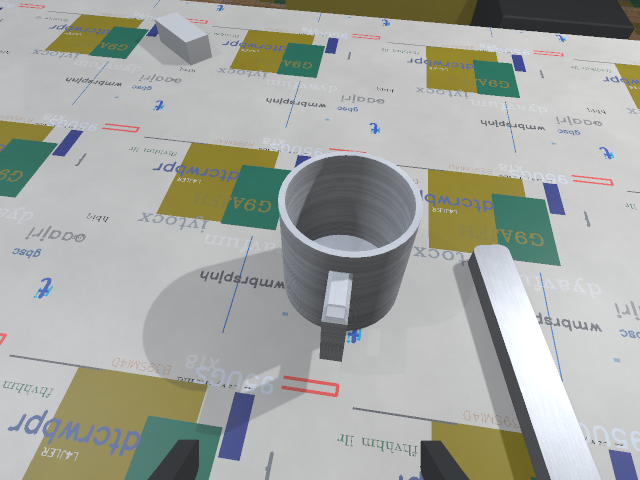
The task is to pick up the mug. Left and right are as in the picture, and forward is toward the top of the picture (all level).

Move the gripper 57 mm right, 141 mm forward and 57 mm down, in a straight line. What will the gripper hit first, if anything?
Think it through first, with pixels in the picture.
Path of the gripper's tip: [310, 453] to [409, 216]
Height above the table: 107 mm to 50 mm
After 105 mm, a finger hits the mug at [323, 256].
Answer: The mug

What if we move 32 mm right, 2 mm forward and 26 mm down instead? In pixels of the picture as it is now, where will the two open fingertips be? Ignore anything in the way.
[311, 465] and [499, 465]

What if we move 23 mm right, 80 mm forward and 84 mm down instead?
[295, 329] and [409, 330]
